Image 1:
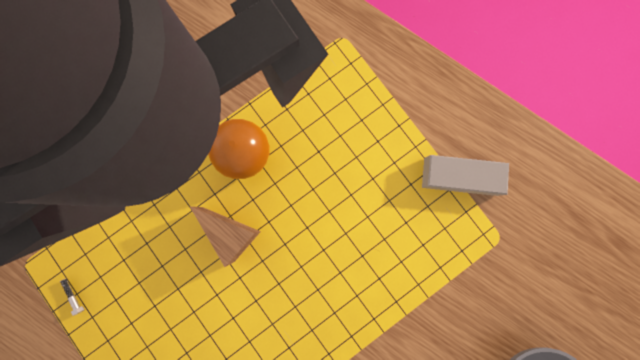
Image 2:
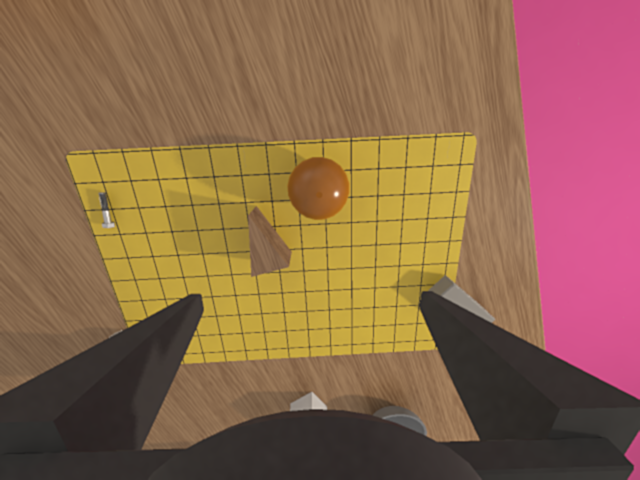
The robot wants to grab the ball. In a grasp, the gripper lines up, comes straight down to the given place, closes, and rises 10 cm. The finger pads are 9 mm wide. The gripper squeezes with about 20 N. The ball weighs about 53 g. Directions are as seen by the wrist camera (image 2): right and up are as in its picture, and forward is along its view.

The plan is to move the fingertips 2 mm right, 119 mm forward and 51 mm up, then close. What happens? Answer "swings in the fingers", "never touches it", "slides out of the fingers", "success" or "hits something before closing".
slides out of the fingers

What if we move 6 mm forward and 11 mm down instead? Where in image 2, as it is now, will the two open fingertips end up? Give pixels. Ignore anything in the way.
(208, 322) and (415, 319)

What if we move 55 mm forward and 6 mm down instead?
(240, 291) and (388, 289)

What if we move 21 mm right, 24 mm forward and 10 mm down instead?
(261, 310) and (442, 307)

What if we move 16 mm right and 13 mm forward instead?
(246, 295) and (441, 293)

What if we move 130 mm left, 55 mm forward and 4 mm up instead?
(40, 275) and (192, 274)

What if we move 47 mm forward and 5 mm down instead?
(236, 291) and (392, 290)

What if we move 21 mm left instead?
(156, 301) and (375, 298)

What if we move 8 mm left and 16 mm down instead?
(183, 337) and (401, 333)
